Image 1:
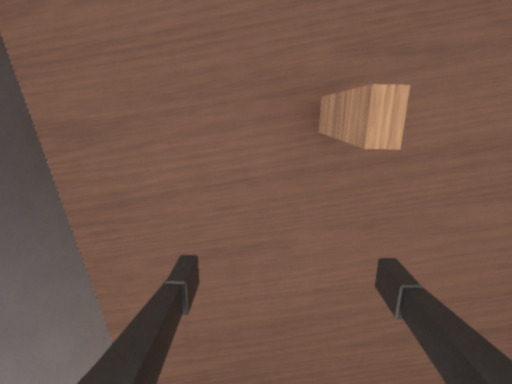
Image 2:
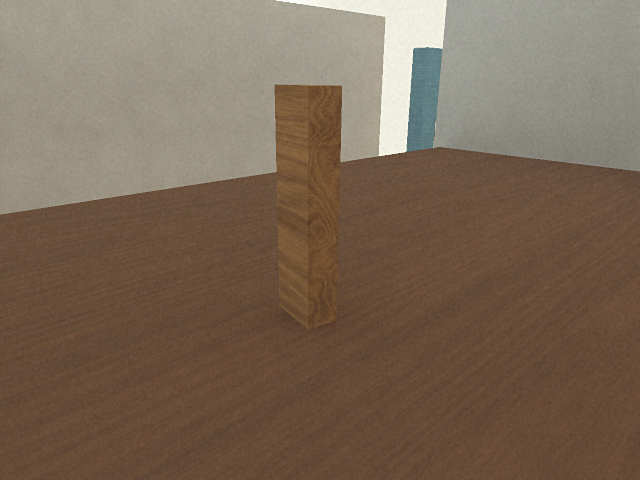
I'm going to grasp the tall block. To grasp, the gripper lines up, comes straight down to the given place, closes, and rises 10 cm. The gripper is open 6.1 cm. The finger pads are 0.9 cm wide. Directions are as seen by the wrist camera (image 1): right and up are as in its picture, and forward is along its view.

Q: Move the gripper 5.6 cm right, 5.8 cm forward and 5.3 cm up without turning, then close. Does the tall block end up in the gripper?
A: Yes.

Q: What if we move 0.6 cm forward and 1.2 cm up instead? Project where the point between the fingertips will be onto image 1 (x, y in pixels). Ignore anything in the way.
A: (285, 234)

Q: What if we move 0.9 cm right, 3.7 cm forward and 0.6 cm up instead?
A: (296, 235)

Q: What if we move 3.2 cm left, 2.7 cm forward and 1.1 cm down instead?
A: (206, 279)

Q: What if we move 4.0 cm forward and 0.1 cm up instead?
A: (278, 245)
